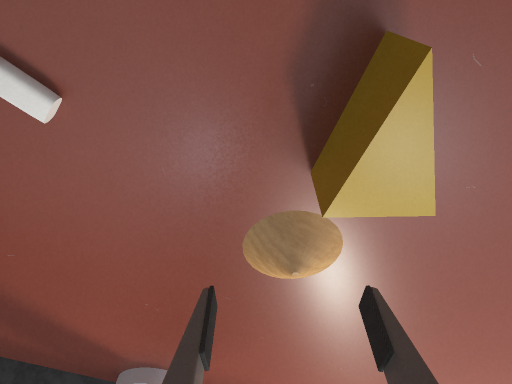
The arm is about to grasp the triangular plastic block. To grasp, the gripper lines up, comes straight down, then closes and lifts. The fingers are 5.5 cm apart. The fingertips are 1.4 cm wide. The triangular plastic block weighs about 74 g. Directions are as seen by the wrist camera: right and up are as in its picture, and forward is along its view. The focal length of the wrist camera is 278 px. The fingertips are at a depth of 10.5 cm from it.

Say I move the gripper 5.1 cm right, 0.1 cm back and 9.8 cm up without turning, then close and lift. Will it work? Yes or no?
Yes

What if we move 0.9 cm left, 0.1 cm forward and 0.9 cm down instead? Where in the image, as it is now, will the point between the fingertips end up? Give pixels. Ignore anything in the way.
[263, 317]

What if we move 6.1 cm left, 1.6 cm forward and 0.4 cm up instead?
[144, 273]
